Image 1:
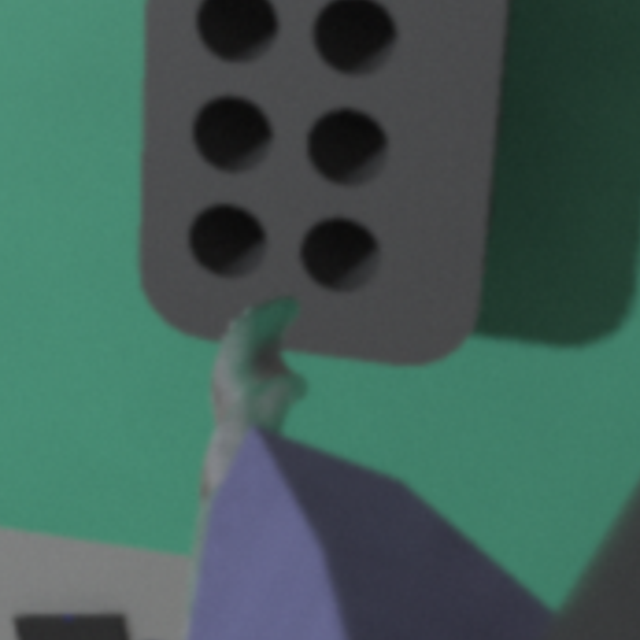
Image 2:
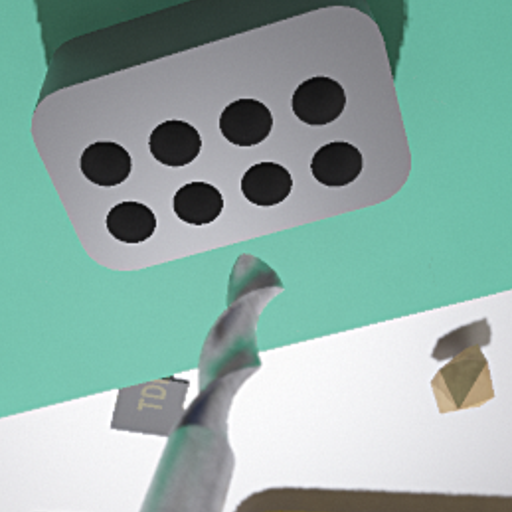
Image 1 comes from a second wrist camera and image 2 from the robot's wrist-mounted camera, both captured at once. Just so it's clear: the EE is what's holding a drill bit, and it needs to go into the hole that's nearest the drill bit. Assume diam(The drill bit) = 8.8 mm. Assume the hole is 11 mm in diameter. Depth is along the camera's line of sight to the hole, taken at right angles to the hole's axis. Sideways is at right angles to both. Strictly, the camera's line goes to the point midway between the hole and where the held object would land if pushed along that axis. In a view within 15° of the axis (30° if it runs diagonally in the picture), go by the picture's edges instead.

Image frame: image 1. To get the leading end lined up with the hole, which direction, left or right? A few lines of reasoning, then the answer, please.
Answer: Leading end at (262, 323), hole at (347, 147)
Gap along the axis ≈ 51.6 mm
Pushed straight in, it lands at (340, 143)
Its miss has a component of 8.1 px left
Scale that way ≈ 7.65 px/mm
Offset = 8.1 / 7.65 = 1.1 mm
Answer: Right
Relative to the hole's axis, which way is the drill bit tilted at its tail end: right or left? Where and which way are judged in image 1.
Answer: Right
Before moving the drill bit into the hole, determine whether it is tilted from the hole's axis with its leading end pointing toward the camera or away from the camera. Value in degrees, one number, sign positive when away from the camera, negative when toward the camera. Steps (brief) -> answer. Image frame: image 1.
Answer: Leading end at (262, 323)
20 mm back along its center line: (260, 395)
If it were straight, that would be at (217, 426)
The difference has a component of 41.8 px toward the camera
At about 9.8 px/mm, that's 41.8 / 9.8 = 4.3 mm
Its tail end leans asin(4.3 / 20) = 12° that way, so its leading end points away from the camera
Answer: 12
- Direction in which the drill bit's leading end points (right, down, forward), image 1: [-0.02, -0.13, 0.99]
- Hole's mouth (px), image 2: (245, 122)
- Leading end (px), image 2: (260, 272)
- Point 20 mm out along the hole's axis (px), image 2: (250, 170)
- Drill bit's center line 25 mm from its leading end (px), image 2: (232, 356)
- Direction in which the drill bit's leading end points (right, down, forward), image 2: [0.22, -0.41, 0.89]
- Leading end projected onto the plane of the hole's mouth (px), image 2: (245, 127)
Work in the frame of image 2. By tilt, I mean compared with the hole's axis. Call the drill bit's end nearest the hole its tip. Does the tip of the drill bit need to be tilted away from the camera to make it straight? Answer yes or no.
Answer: no
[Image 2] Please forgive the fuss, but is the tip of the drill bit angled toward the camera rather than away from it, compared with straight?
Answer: No
